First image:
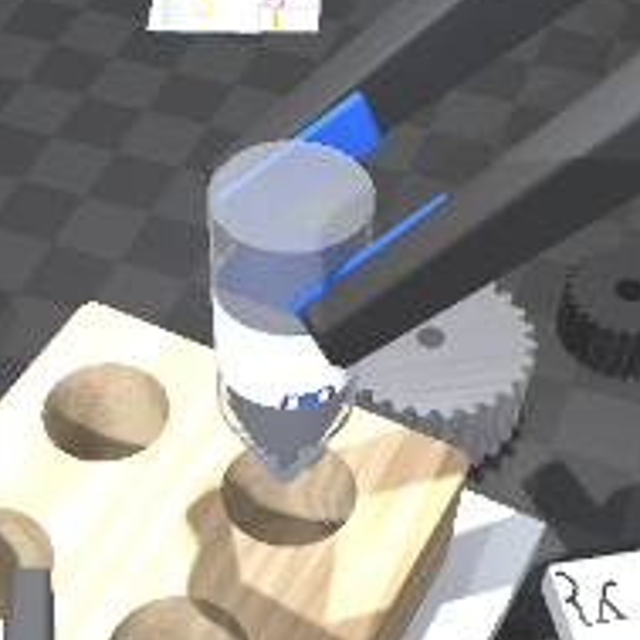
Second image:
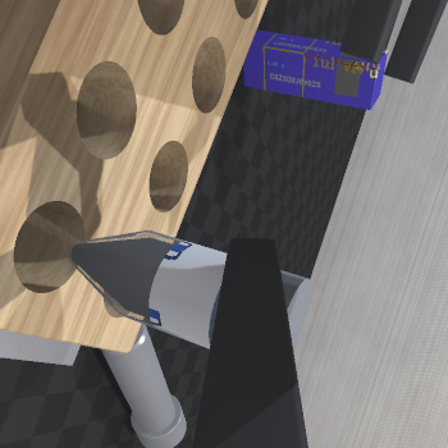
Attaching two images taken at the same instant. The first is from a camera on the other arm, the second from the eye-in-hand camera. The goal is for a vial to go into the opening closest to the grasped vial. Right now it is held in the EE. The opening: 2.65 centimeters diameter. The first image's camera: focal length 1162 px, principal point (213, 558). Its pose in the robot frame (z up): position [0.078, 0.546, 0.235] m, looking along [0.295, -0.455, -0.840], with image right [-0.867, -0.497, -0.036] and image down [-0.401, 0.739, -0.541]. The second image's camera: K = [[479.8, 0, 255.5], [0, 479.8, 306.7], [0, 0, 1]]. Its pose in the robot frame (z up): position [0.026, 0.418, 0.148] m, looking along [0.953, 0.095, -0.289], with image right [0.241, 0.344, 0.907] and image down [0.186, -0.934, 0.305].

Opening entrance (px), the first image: (288, 490)
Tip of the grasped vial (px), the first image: (284, 470)
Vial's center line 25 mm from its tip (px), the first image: (286, 382)
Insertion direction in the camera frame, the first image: [0.04, 0.54, 0.84]
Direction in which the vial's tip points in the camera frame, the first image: [0.04, 0.54, 0.84]
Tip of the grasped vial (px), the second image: (75, 252)
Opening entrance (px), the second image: (52, 247)
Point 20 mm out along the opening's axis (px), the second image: (111, 268)
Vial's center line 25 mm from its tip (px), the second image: (151, 278)
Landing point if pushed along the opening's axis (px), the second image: (55, 245)
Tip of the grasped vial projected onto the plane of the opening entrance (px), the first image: (283, 492)
